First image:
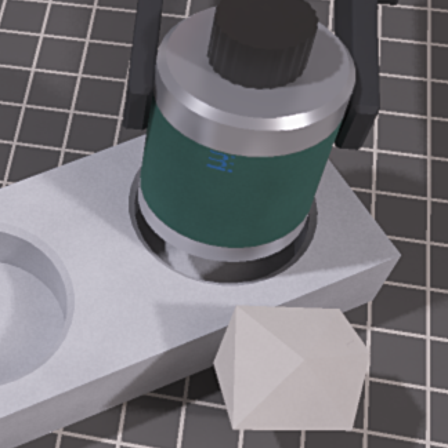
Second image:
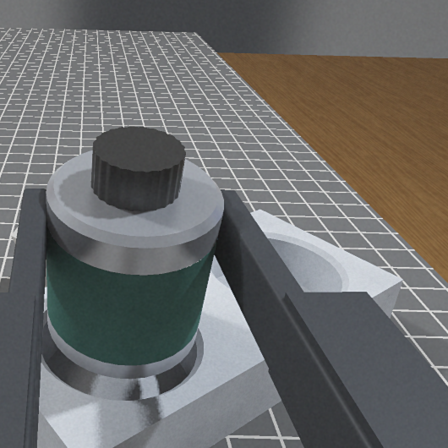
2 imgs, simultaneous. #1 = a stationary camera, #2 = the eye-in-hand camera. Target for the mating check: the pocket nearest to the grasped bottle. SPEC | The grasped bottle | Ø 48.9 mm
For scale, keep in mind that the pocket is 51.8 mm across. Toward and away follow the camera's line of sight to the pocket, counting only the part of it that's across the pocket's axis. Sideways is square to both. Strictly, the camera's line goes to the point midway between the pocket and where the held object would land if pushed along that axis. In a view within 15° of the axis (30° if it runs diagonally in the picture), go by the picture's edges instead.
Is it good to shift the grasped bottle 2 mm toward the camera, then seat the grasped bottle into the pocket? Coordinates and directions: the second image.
Not yet. Tilt the grasped bottle's top 8 deg away from the camera, pivoting on its leading end. Then make that move, and push it straight in.
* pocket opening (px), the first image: (221, 205)
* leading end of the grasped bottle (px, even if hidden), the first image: (220, 202)
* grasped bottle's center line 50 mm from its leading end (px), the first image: (253, 67)
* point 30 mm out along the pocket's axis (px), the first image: (240, 143)
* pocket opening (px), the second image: (118, 335)
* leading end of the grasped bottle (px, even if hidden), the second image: (121, 321)
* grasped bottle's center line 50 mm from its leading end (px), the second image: (134, 195)
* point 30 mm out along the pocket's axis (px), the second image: (123, 258)
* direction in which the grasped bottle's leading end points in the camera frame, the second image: [-0.03, 0.82, 0.57]
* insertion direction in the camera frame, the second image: [-0.02, 0.89, 0.45]
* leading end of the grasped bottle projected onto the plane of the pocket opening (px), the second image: (120, 331)
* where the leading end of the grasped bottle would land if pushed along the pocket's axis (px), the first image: (218, 210)
